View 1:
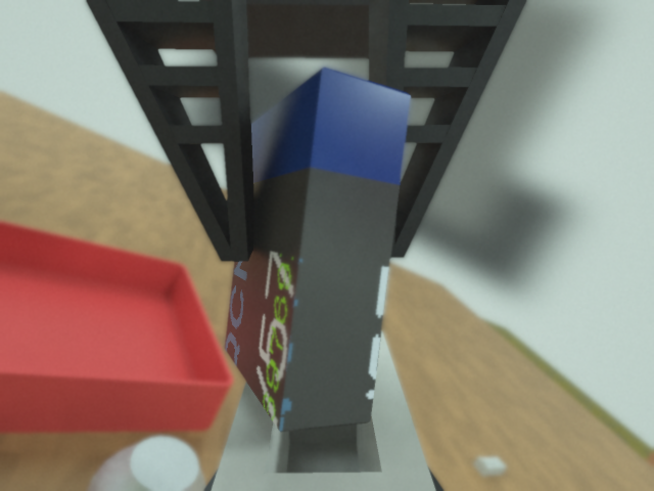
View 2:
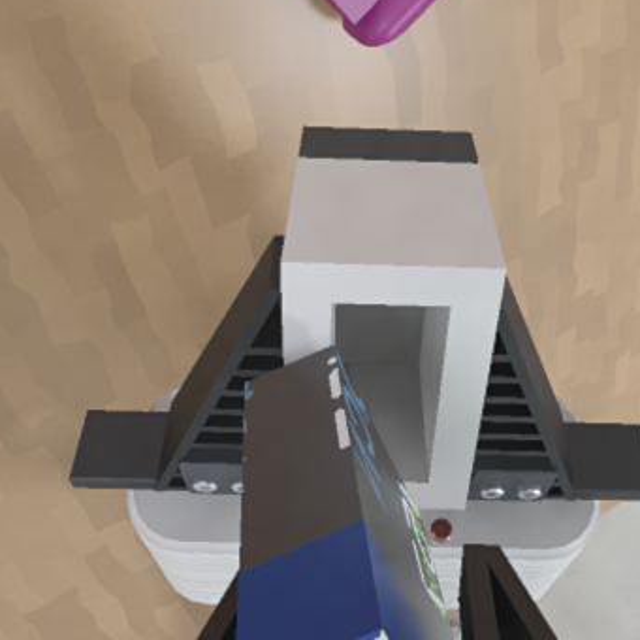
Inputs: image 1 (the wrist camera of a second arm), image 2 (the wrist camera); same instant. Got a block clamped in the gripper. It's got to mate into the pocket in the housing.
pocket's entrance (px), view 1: [322, 392]
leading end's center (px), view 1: [283, 380]
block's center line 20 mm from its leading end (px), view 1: [298, 253]
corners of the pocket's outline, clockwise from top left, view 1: [286, 344], [358, 344], [382, 472], [264, 473]
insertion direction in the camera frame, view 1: [0.00, 0.97, 0.25]
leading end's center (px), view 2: [338, 453]
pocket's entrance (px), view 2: [384, 401]
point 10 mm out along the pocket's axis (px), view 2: [385, 461]
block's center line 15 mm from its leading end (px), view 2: [350, 537]
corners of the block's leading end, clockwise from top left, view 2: [245, 381], [332, 342], [421, 517], [342, 551]
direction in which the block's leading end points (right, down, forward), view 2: [-0.14, -0.33, 0.93]
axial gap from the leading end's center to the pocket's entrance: 5.3 mm
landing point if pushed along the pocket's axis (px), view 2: [339, 422]
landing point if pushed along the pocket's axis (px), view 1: [284, 409]
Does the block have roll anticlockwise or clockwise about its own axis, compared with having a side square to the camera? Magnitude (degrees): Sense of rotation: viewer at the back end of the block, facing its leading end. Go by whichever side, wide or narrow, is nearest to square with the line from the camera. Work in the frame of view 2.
16° anticlockwise
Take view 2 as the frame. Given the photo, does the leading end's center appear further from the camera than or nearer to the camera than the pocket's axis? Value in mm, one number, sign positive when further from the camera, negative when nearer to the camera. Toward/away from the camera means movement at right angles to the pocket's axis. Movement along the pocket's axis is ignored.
4.3
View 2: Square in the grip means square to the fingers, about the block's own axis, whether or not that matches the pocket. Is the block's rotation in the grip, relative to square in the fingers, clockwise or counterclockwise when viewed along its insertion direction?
Counterclockwise
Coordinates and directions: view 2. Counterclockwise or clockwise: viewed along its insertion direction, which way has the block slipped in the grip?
It has slipped counterclockwise in the grip.
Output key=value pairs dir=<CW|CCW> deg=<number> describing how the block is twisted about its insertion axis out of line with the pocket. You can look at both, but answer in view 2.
dir=CCW deg=24
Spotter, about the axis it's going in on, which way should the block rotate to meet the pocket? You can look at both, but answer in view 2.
Clockwise
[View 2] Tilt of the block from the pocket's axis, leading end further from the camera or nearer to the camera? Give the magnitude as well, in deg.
13° further
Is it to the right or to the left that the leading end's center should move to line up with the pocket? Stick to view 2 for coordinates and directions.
right
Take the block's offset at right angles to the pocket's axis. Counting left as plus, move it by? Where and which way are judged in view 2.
-6.2 mm
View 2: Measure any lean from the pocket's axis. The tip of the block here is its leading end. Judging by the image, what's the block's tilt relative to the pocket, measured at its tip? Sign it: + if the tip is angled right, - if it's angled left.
-8°
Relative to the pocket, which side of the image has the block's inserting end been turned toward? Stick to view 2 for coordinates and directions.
Left
